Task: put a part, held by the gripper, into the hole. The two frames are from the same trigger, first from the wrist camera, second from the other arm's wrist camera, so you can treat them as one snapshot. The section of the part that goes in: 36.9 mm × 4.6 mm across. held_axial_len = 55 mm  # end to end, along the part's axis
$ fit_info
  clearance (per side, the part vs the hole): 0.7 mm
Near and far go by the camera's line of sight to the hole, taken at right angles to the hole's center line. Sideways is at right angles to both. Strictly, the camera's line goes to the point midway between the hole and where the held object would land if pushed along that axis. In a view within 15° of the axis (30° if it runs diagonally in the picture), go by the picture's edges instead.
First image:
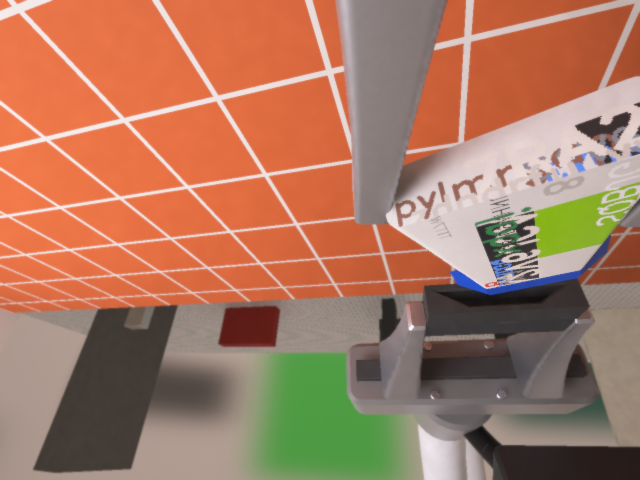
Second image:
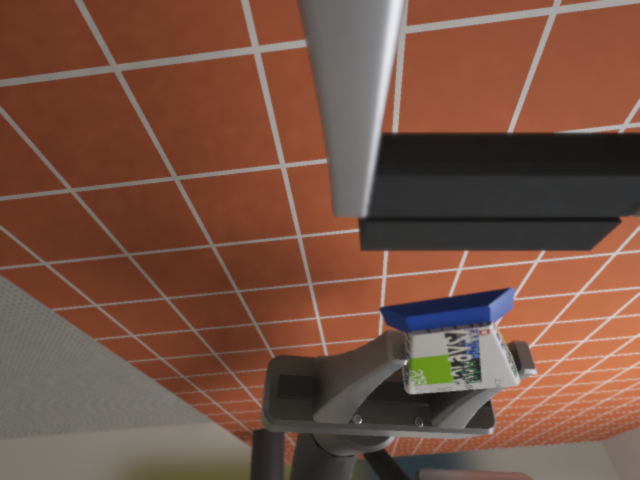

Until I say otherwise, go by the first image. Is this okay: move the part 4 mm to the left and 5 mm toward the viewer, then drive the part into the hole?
Not yet. That move goes the wrong way. Swing the part's tail end 13 degrees to the right and 16 degrees away from the viewer, pivoting on its leading end. Move the part 4 mm to the left and 5 mm away from the viewer. Then slide it straight in.
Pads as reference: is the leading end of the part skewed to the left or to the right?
right
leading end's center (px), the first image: (529, 279)
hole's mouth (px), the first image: (502, 295)
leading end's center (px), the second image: (444, 304)
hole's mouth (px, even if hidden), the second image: (468, 230)
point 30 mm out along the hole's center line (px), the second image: (434, 291)
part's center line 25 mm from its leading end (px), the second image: (451, 341)
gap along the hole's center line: 24 mm
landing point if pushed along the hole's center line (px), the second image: (476, 255)
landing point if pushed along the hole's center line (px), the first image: (507, 314)
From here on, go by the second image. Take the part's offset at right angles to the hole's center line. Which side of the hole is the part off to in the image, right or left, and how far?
Right, 4 mm
